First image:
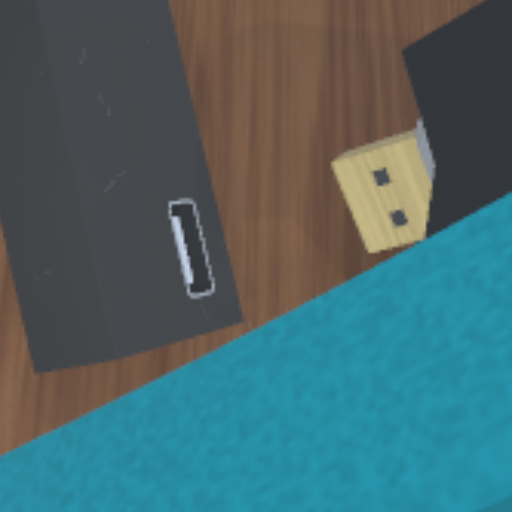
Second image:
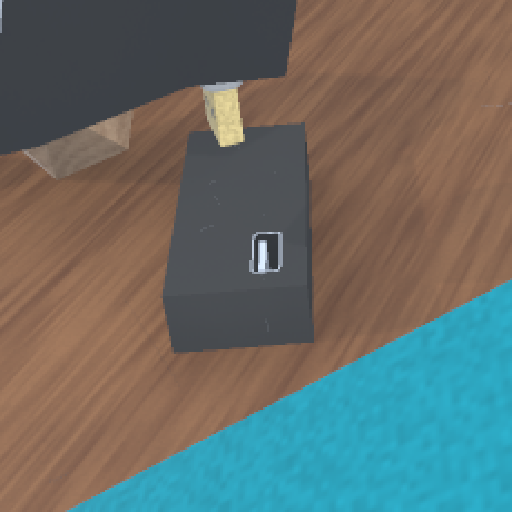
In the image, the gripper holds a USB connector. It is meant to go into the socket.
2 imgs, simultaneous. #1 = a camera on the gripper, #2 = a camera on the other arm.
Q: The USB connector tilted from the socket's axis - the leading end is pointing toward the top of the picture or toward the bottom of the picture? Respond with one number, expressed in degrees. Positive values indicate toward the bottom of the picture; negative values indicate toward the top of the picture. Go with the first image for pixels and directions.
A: 1

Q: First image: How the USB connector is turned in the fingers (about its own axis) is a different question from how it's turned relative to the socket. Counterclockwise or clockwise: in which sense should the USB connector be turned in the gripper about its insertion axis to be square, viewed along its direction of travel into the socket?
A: Counterclockwise

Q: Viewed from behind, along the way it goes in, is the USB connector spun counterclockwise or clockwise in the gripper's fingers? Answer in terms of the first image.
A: clockwise

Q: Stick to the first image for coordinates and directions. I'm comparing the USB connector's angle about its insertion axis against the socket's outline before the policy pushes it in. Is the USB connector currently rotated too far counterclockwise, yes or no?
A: Yes.

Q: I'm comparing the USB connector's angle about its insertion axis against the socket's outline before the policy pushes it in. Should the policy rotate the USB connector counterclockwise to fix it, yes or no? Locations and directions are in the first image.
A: No.

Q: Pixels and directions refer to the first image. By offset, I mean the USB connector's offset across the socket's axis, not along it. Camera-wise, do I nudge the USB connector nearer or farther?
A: farther

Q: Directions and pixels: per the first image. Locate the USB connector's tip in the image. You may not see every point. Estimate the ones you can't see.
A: (355, 202)

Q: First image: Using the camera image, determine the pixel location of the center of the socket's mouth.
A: (191, 247)

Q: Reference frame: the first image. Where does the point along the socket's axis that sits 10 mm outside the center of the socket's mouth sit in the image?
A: (249, 233)

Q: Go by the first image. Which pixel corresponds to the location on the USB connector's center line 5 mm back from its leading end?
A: (391, 192)

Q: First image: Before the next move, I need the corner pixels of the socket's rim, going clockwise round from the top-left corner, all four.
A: (169, 204), (192, 201), (212, 289), (190, 295)

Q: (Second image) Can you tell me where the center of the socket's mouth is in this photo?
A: (266, 251)

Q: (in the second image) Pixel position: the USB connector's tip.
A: (225, 131)

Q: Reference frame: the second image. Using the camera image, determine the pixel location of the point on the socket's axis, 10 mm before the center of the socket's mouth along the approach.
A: (260, 211)

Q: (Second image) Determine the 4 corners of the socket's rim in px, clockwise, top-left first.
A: (254, 234), (279, 232), (278, 269), (252, 271)

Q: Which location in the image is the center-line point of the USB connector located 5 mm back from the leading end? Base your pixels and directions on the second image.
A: (222, 107)

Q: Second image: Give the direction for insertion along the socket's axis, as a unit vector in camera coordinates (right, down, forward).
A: [0.07, 0.85, 0.52]

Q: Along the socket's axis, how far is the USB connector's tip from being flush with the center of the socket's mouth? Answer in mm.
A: 29 mm

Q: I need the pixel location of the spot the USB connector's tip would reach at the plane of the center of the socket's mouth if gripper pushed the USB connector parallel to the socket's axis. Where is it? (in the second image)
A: (243, 253)

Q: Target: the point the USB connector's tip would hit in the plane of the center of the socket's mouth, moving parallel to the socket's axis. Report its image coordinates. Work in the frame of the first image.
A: (170, 251)
